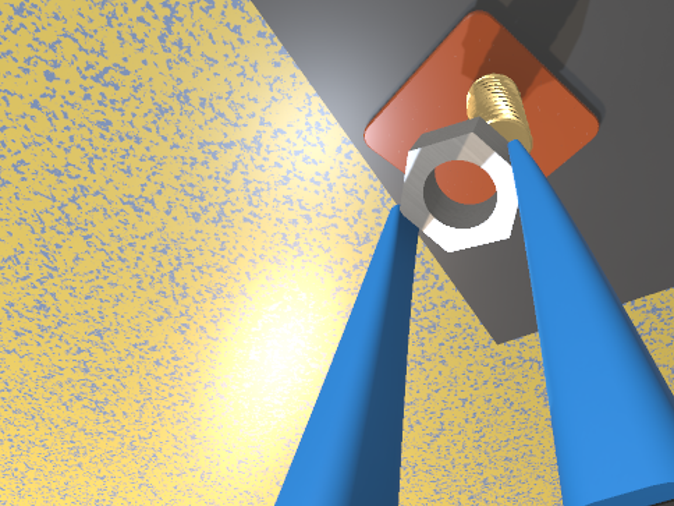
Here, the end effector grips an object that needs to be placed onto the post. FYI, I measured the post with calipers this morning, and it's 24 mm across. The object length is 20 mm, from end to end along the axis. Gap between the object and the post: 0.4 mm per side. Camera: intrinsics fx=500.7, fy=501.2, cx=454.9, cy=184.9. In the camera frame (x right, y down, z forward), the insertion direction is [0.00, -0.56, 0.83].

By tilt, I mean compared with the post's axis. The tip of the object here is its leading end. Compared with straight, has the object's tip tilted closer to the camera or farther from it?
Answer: Farther from the camera.

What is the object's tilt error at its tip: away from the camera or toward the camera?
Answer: The tip is off by 12° away from the camera.

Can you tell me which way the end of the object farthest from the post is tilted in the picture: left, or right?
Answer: Left

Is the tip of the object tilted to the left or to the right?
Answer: The tip is tilted to the right.

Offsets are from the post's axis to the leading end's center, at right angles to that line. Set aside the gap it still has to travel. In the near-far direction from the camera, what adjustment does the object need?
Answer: Move it nearer the camera.

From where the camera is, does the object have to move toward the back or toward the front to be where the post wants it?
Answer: front

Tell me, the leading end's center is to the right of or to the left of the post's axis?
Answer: left

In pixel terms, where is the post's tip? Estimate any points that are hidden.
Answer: (500, 147)

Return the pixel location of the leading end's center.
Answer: (467, 173)

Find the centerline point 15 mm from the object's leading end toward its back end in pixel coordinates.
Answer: (462, 189)

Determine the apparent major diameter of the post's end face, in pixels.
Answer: 59 px

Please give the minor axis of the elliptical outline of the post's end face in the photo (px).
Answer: 51 px

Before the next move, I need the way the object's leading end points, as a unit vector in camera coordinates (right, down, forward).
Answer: [0.15, -0.38, 0.91]

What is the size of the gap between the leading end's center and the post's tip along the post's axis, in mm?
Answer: 5 mm

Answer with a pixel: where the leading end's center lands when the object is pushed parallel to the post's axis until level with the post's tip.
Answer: (467, 165)

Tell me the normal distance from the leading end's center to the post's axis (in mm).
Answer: 14 mm
